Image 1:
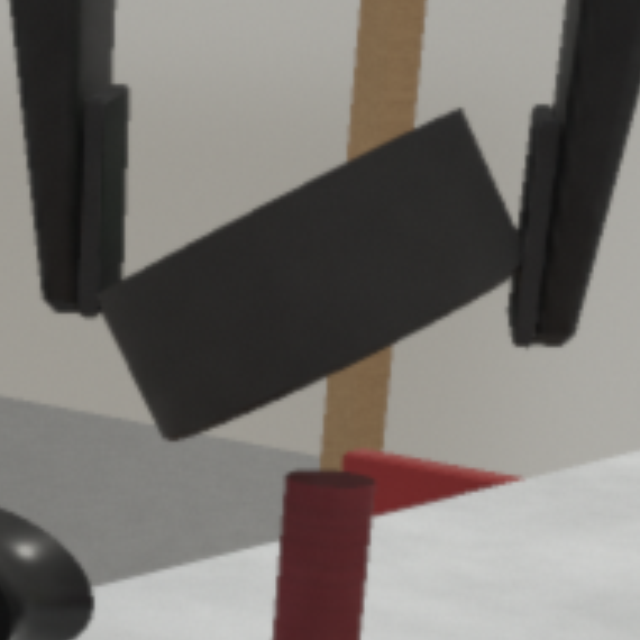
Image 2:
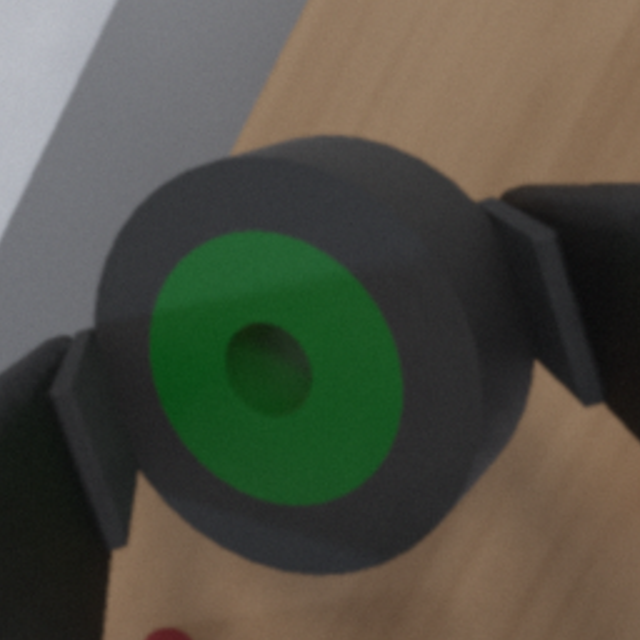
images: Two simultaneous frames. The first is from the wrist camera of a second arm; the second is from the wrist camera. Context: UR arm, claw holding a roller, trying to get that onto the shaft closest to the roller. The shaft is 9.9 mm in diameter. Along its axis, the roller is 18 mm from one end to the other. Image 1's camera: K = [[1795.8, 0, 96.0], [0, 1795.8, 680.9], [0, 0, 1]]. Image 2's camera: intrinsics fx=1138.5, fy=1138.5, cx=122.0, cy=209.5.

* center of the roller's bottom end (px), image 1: [343, 354]
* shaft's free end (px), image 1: [330, 478]
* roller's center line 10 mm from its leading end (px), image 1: [305, 273]
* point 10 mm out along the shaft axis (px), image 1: [338, 387]
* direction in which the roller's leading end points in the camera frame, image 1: [0.45, 0.88, 0.16]
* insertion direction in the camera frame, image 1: [-0.05, 0.95, 0.31]
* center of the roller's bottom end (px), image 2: [340, 324]
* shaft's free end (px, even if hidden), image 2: [362, 394]
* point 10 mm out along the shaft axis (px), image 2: [370, 412]
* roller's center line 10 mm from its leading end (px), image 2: [302, 347]
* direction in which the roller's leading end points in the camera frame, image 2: [0.57, -0.18, 0.80]
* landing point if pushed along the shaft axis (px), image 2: [332, 310]
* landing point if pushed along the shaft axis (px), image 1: [334, 459]
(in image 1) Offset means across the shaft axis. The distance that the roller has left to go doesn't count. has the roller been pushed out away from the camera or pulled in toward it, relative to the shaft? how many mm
pushed out away from the camera, 12 mm
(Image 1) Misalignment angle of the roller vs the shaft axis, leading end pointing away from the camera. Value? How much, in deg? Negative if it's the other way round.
-3
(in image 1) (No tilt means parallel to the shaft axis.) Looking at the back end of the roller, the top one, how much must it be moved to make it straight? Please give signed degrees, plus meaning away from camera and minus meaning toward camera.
-3°
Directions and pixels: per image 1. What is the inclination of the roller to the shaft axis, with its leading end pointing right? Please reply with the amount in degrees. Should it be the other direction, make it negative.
+30
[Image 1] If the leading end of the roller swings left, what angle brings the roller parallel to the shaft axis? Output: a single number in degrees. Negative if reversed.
+30
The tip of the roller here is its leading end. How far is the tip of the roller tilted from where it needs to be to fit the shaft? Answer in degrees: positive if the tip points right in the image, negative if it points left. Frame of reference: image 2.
+29°
